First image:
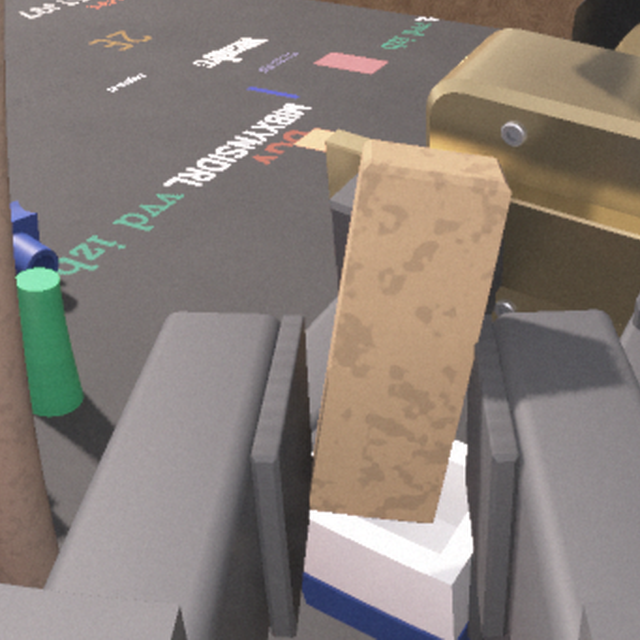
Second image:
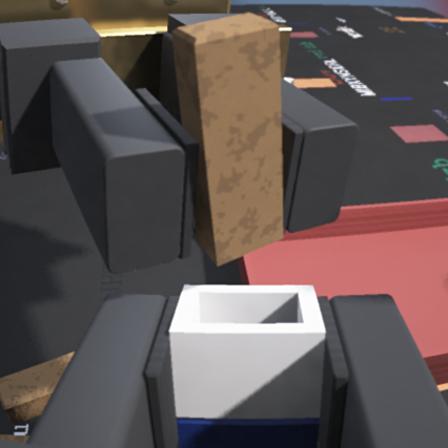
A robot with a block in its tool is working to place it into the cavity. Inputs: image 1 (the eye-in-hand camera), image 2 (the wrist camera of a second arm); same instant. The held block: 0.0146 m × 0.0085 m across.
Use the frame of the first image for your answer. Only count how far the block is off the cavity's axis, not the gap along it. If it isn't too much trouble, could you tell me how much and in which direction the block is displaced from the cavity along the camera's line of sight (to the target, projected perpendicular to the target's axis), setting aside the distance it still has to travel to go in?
8 mm toward the camera
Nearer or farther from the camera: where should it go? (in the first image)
farther
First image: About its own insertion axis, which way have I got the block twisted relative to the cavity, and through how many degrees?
Counterclockwise, through 31 degrees.
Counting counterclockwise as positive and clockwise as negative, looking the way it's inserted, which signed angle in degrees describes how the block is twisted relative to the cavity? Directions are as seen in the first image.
31°
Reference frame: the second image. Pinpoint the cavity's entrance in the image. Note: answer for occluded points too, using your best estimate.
(247, 307)
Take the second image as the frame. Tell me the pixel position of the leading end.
(240, 243)
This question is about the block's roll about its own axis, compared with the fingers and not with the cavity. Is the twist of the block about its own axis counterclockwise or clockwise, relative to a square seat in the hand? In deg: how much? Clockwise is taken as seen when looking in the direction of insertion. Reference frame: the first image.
1° counterclockwise
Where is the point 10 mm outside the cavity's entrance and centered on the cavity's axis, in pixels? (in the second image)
(247, 257)
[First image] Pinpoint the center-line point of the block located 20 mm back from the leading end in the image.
(397, 361)
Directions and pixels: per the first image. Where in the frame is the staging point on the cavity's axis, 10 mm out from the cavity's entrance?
(394, 442)
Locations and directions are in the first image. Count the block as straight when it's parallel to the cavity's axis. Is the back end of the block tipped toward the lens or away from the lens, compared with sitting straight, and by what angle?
Away from the lens, 16°
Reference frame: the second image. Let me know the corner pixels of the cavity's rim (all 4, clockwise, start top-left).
(198, 291), (298, 291), (304, 323), (190, 323)
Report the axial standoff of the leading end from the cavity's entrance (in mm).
10
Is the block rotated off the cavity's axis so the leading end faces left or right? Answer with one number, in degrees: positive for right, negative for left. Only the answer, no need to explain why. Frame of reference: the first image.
-15
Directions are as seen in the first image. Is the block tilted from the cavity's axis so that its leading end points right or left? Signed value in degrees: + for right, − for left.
-15
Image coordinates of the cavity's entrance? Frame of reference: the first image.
(399, 486)
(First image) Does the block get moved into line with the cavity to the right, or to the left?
right
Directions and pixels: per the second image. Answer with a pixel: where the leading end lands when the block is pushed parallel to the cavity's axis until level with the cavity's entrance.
(240, 288)
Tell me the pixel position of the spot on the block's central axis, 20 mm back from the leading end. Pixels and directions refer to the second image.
(233, 155)
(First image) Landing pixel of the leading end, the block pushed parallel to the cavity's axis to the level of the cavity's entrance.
(376, 539)
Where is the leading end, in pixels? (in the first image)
(369, 498)
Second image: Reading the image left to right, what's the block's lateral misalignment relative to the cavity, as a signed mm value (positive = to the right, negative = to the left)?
-1 mm
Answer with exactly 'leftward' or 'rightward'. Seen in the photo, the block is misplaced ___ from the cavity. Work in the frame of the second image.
leftward
